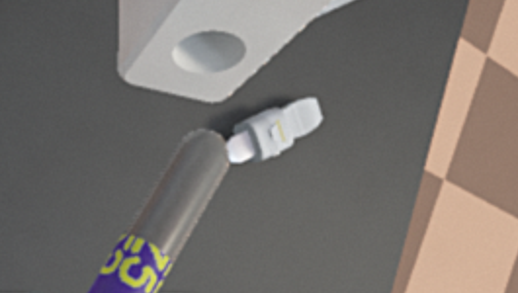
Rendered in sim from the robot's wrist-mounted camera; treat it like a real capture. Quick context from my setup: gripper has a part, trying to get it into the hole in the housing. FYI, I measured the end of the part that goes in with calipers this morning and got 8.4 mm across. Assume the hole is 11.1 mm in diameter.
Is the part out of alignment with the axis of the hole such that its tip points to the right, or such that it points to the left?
Right
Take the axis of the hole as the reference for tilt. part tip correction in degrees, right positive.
-29
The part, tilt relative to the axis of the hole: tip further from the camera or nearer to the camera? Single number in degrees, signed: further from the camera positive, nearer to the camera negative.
+7
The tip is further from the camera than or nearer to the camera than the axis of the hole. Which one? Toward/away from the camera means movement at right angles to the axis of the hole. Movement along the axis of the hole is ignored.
Further
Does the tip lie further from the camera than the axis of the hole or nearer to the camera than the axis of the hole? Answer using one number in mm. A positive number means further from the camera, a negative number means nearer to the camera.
+5
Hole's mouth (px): (209, 53)
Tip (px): (214, 136)
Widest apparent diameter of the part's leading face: 25 px
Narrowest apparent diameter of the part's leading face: 12 px
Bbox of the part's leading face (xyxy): [203, 128, 225, 144]
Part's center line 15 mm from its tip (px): (168, 214)
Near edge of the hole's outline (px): (208, 30)
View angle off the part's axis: 61°
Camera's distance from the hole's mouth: 10.4 cm
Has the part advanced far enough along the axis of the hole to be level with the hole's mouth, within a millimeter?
No
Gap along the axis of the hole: 12 mm
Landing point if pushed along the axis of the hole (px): (212, 69)
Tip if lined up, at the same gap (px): (211, 122)
